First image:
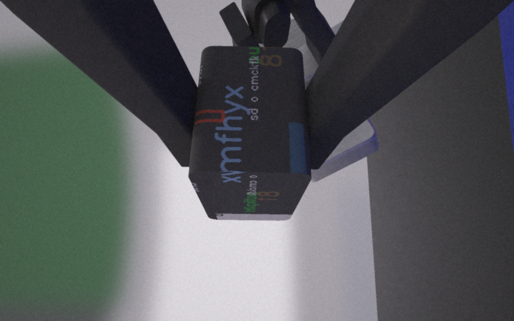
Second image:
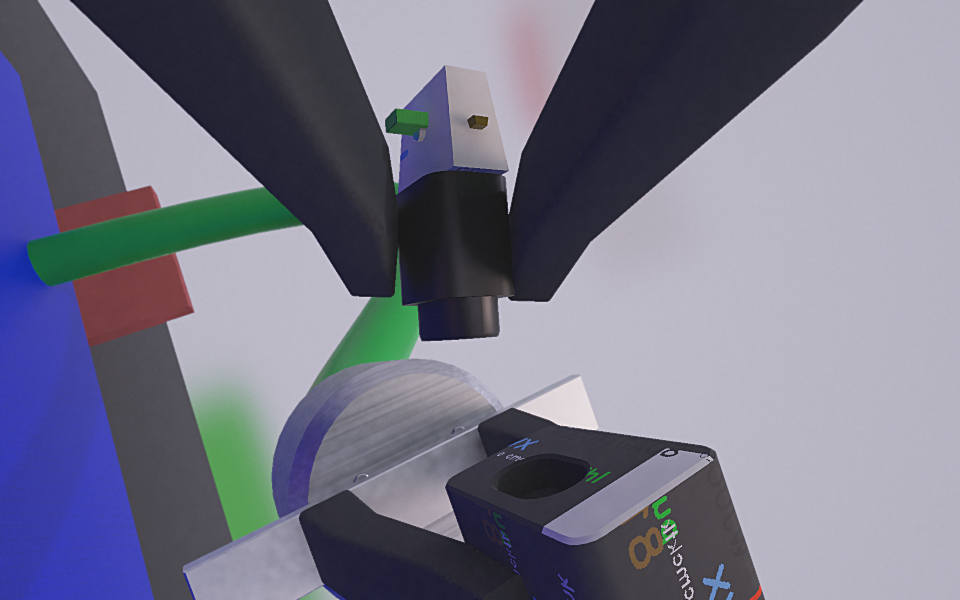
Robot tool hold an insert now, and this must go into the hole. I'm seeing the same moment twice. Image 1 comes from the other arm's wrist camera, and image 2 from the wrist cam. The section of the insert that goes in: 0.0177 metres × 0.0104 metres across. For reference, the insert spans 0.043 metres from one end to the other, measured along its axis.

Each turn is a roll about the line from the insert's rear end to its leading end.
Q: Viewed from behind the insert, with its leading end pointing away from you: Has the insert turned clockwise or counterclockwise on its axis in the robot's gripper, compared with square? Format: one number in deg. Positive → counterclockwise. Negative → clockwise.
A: 26
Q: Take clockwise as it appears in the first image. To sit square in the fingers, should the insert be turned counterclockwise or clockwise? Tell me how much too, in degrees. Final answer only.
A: counterclockwise, 26 degrees
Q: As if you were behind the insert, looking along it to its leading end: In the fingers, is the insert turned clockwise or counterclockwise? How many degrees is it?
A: counterclockwise, 26 degrees
